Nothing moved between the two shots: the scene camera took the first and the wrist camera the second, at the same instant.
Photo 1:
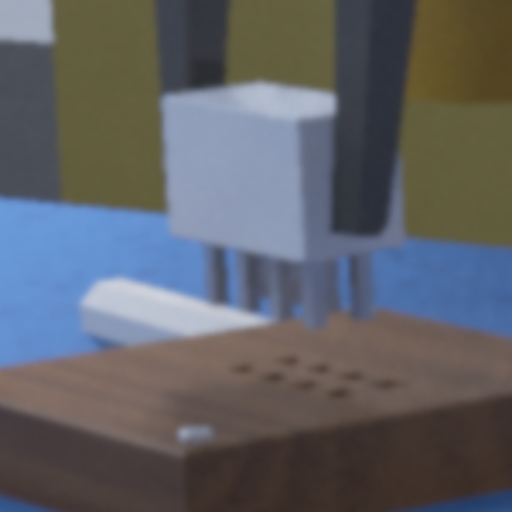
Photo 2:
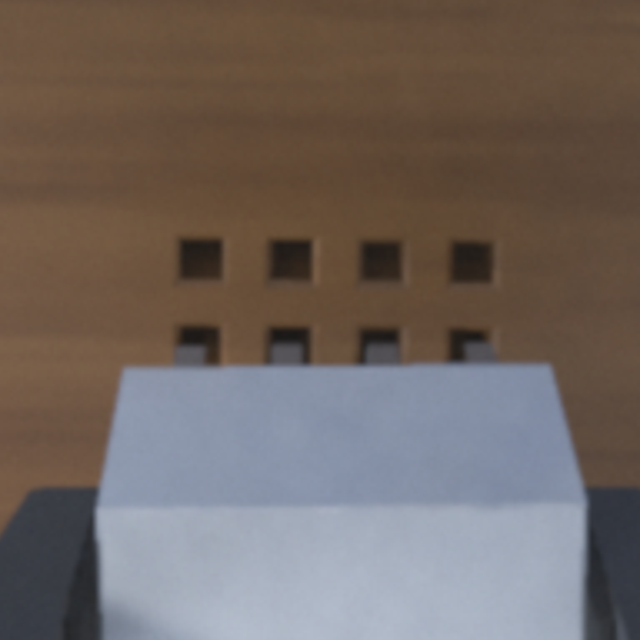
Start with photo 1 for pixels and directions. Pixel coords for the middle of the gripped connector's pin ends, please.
(289, 311)
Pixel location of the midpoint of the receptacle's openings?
(316, 376)
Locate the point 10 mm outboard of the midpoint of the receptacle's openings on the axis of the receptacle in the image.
(313, 307)
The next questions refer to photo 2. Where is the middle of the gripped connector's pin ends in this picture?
(335, 404)
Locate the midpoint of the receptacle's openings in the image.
(336, 306)
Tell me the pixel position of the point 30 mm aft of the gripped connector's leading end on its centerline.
(342, 623)
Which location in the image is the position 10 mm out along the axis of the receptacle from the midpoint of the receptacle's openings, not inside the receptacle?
(338, 359)
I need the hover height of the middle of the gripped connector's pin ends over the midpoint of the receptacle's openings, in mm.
10.0 mm
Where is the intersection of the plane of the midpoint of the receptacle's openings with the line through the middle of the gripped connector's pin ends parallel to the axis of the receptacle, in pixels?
(333, 349)
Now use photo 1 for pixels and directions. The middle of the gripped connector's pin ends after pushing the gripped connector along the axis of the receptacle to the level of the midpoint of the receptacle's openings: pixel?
(292, 379)
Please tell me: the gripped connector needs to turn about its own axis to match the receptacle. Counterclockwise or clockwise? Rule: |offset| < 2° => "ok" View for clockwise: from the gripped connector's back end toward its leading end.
ok
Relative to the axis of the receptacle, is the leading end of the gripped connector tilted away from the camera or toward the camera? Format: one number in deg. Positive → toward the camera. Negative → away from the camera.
0
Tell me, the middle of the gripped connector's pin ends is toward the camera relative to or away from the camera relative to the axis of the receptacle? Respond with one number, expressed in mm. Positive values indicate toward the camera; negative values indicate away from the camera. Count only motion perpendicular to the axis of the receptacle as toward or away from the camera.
+2.0
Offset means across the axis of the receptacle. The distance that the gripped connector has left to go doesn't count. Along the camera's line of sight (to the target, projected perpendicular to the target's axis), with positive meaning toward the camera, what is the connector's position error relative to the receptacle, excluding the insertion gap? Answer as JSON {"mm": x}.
{"mm": 2.0}
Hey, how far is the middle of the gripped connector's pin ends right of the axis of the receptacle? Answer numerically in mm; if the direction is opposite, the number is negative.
-3.4
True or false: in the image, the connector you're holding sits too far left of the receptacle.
True
